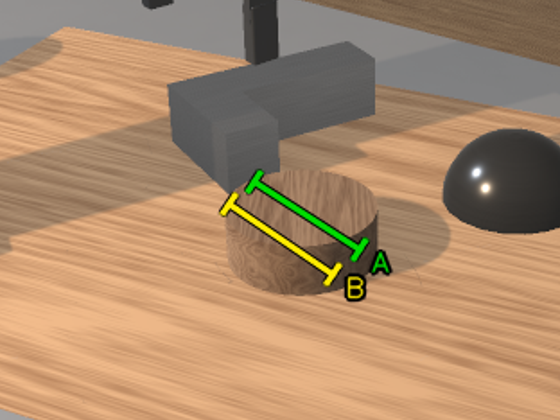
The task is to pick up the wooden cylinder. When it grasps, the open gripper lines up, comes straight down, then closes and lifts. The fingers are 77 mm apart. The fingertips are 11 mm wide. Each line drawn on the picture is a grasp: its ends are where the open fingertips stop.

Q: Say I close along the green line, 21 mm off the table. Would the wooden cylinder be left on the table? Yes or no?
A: No
